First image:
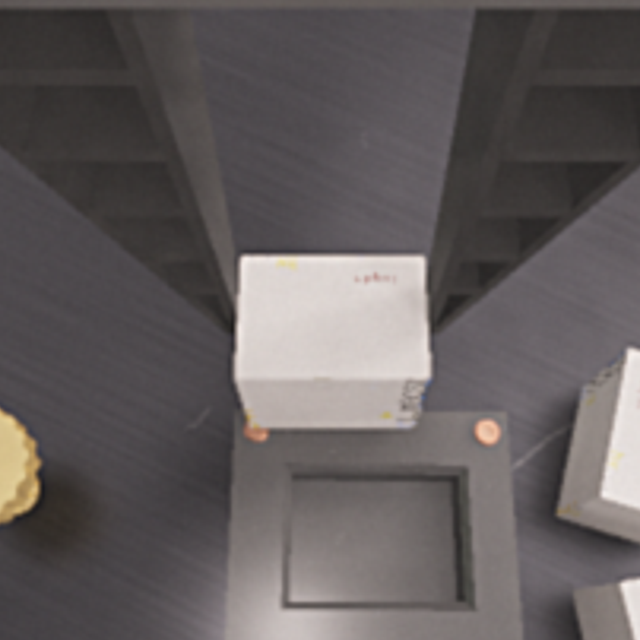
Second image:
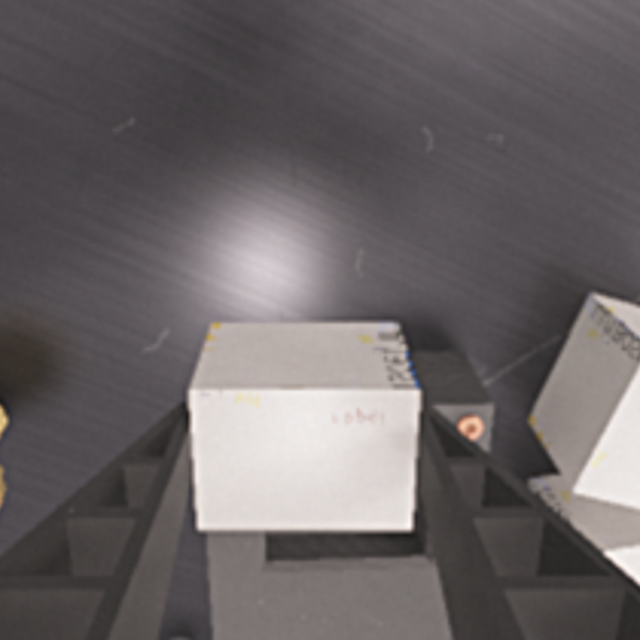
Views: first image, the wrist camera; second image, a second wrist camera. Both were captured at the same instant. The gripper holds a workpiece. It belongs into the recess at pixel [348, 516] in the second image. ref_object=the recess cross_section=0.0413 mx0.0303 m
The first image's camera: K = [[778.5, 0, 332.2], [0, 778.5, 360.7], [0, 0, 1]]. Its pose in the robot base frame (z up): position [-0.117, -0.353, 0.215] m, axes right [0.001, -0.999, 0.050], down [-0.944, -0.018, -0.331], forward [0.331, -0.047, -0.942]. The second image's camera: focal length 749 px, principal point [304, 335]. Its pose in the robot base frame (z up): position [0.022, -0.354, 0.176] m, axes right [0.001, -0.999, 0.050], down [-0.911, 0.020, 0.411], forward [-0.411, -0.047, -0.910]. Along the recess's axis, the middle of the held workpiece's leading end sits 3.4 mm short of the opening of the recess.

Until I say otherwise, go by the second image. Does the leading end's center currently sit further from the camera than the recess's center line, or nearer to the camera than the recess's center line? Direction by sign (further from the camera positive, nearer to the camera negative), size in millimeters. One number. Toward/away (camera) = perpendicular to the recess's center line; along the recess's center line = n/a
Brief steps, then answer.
Leading end at [304, 383], recess at [348, 516]
Gap along the axis ≈ 3.4 mm
Pushed straight in, it lands at [304, 376]
Its miss has a component of 144.7 px nearer to the camera
Scale that way ≈ 3.58 px/mm
Offset = 144.7 / 3.58 = 40.4 mm
=> -40.4
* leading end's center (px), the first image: [332, 373]
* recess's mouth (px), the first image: [377, 535]
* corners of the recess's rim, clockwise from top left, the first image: [292, 471], [460, 473], [467, 601], [289, 601]
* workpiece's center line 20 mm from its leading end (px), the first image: [332, 341]
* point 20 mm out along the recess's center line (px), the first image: [387, 523]
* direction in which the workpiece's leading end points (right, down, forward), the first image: [0.00, 0.38, 0.92]
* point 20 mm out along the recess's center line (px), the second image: [357, 573]
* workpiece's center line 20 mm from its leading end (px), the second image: [304, 426]
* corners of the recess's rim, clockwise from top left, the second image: [263, 467], [435, 462], [426, 561], [265, 567]
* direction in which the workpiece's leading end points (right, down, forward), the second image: [0.00, -0.36, 0.93]
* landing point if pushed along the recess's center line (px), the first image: [332, 377]
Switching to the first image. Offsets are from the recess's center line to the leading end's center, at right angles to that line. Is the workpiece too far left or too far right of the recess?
left
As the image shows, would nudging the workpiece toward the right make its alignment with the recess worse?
No
